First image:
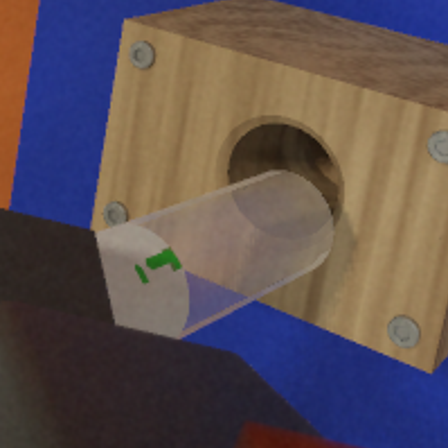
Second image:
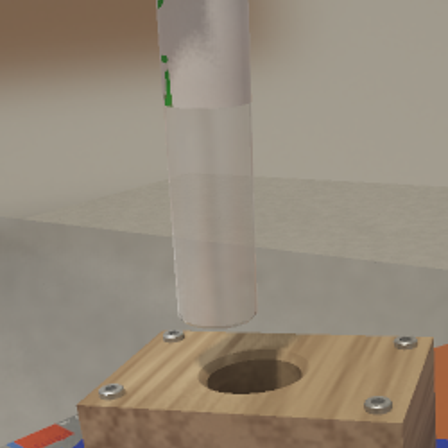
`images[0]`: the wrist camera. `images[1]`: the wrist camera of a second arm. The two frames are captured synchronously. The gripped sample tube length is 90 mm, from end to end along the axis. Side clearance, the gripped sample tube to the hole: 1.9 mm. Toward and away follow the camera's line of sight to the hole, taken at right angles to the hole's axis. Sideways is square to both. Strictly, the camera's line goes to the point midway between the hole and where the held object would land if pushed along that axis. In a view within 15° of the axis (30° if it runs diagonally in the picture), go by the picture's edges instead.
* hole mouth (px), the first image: [277, 183]
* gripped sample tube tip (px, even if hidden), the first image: [287, 221]
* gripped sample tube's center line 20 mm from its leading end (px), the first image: [226, 247]
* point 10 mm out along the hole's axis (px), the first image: [253, 195]
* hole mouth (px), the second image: [253, 370]
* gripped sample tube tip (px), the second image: [218, 315]
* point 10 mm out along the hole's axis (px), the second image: [248, 327]
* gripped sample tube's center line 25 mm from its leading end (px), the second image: [212, 201]
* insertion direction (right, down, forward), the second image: [0.09, 0.92, 0.37]
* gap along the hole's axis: 12 mm
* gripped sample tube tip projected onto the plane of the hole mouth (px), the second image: [224, 366]
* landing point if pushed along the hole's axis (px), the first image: [315, 204]

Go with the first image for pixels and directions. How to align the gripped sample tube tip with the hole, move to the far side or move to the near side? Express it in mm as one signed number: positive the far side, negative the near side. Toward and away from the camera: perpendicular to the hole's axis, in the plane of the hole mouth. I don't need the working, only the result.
4

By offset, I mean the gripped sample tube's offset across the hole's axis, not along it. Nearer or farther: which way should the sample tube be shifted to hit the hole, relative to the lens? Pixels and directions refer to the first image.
Farther

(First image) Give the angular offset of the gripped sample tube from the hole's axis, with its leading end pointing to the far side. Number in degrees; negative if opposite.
-2.6
